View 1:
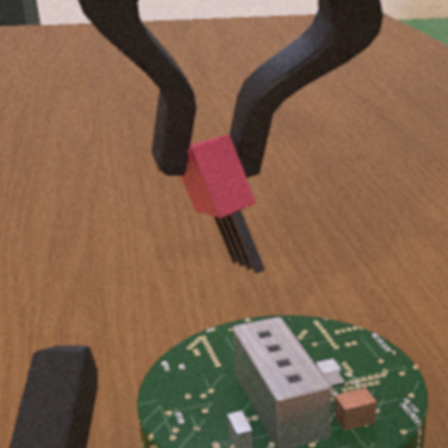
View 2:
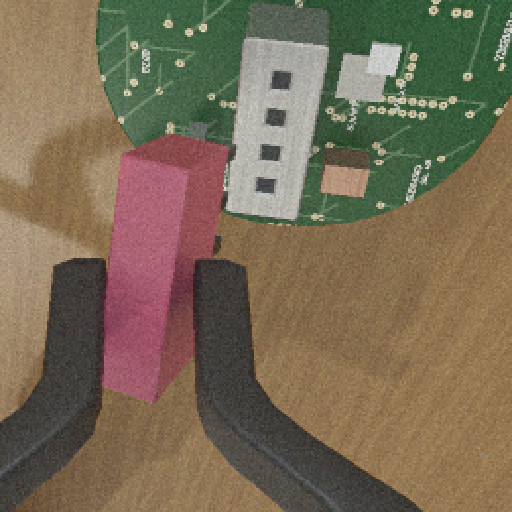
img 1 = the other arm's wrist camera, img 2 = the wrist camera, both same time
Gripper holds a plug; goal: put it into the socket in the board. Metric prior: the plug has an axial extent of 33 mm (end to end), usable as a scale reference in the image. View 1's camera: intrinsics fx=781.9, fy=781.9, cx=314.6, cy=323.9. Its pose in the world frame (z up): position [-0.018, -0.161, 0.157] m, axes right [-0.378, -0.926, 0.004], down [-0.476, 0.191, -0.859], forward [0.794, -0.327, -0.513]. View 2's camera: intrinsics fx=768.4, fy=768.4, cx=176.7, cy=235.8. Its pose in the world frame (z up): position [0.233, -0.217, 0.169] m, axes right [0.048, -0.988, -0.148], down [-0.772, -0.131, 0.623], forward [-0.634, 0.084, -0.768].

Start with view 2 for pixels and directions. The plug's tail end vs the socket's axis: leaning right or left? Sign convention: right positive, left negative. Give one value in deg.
-15

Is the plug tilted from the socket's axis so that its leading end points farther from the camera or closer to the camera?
farther

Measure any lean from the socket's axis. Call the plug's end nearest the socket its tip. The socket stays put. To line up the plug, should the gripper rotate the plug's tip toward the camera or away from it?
Rotate the tip 20° toward the camera.

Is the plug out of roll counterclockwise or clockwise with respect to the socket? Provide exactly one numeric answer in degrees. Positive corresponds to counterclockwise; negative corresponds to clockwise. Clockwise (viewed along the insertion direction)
0

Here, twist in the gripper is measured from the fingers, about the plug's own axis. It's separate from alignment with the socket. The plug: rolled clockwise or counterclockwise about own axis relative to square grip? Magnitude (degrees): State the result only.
7 degrees clockwise

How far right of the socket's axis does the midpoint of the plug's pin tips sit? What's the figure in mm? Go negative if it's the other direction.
-7.8

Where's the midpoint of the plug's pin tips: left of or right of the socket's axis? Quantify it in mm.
7.8 mm left

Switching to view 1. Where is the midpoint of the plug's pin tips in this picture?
[247, 266]

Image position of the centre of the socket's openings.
[279, 354]

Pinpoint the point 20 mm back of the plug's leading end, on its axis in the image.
[217, 192]

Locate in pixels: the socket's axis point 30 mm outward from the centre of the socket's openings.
[276, 256]

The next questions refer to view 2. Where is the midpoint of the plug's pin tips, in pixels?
[217, 219]

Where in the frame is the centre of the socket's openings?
[273, 137]

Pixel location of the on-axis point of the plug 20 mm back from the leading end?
[173, 255]

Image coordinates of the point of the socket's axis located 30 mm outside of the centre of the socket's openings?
[263, 232]

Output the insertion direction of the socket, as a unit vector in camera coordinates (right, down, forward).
[0.15, -0.62, 0.77]

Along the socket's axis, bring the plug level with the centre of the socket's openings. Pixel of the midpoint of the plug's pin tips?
[233, 131]

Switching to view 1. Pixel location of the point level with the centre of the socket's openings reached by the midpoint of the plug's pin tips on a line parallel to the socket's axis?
[252, 359]

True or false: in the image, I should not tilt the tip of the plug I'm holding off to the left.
False

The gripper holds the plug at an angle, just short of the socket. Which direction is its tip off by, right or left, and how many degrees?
Right, 20 degrees
